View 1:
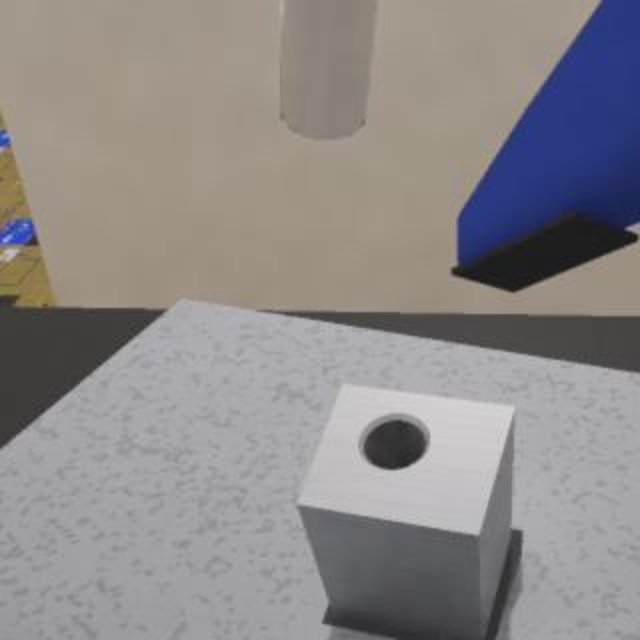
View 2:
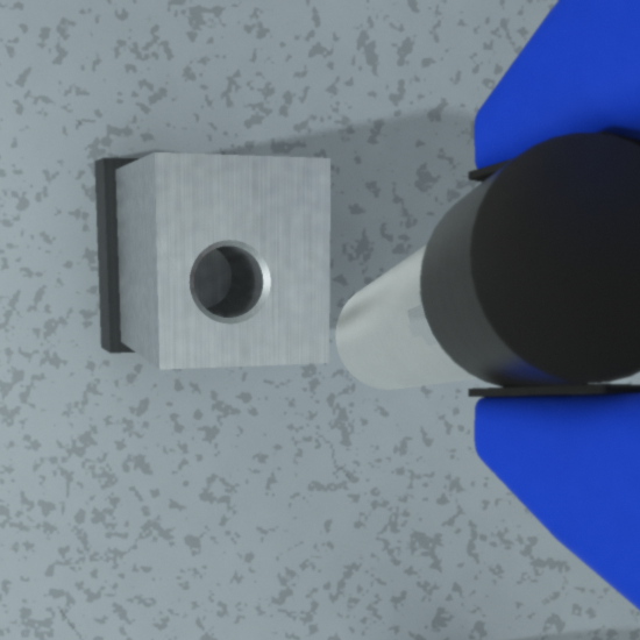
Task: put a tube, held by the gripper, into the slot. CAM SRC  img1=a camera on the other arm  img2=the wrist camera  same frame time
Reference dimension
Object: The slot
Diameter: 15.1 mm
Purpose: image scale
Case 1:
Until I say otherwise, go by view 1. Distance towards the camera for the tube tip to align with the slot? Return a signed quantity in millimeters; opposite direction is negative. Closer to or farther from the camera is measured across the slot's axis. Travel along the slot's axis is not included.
1

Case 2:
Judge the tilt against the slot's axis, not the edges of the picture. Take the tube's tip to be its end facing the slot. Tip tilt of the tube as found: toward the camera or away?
As found, the tip is tilted 5.6° toward the camera.

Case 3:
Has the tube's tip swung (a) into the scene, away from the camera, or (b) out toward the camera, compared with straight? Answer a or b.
b

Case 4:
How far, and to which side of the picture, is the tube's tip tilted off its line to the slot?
13.7° to the left

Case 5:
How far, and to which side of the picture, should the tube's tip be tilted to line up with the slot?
13.7° to the right

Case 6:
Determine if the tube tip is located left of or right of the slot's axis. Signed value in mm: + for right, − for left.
-4

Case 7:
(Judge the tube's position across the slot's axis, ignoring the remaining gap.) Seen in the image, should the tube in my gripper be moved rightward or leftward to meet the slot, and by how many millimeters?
Rightward, 4 mm
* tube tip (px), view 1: [322, 119]
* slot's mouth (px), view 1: [394, 441]
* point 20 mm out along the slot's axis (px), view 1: [385, 384]
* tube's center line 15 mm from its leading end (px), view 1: [329, 16]
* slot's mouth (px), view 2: [230, 282]
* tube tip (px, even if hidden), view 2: [387, 336]
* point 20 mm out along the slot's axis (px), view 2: [255, 286]
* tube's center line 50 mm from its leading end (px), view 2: [513, 287]
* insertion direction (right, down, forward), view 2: [-0.33, -0.17, 0.93]
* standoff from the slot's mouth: 83 mm
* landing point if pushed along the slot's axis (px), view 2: [234, 299]
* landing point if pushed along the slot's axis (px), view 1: [378, 442]
